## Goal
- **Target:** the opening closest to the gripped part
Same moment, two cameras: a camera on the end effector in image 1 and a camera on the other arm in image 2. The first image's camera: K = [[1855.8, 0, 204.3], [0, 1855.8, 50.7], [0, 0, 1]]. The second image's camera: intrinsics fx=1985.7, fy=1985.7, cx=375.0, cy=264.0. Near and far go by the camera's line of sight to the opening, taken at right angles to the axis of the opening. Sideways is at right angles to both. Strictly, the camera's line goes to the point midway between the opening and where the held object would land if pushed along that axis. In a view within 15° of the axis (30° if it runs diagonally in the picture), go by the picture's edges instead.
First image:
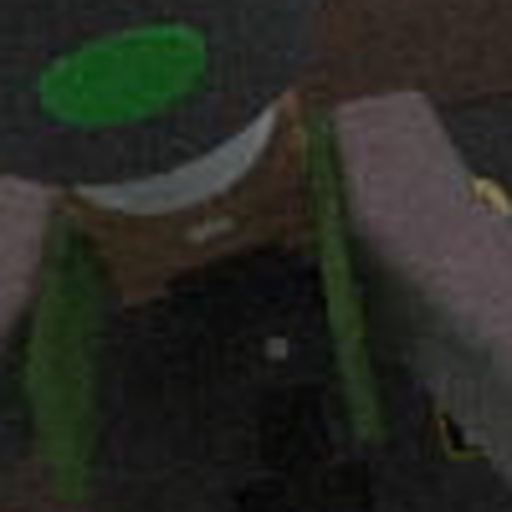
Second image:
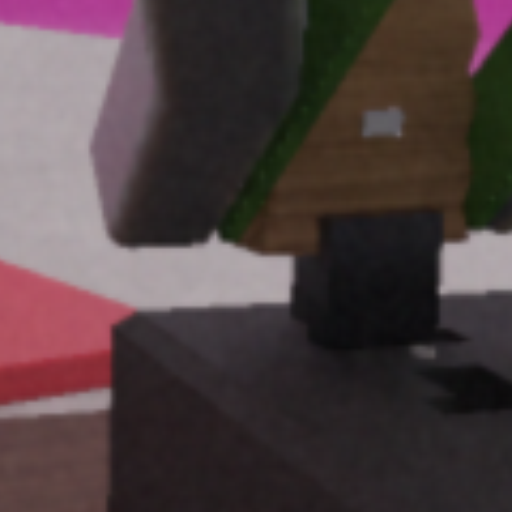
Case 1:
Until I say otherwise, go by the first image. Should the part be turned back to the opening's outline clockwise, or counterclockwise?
clockwise

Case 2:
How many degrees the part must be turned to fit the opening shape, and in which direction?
8° clockwise

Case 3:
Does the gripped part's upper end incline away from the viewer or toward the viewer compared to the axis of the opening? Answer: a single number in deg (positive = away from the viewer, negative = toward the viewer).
0

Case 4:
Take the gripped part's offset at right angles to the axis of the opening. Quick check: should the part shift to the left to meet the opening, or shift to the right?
It should shift to the right.

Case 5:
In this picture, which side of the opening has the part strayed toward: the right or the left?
It has strayed toward the left.

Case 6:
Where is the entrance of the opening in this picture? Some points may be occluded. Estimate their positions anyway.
(261, 259)

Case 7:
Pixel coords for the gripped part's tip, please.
(232, 270)

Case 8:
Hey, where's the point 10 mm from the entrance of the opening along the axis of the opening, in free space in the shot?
(244, 215)

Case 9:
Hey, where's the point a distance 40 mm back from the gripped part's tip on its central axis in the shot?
(139, 65)

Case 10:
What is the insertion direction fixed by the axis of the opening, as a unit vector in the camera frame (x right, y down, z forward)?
[0.18, 0.47, 0.86]

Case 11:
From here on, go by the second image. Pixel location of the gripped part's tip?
(347, 330)

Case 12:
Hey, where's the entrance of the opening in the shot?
(375, 328)

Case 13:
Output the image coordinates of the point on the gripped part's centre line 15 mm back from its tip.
(356, 145)

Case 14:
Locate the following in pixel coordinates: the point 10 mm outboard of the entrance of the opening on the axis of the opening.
(381, 207)

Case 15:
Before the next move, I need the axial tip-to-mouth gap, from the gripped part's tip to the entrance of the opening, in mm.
0.2 mm

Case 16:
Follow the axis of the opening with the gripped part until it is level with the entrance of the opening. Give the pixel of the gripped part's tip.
(347, 331)

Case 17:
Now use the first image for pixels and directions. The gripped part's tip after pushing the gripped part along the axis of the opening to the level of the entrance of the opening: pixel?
(232, 271)

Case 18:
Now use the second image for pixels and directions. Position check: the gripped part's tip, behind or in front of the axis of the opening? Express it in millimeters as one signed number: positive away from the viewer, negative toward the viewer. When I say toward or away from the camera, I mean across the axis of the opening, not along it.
-1.7
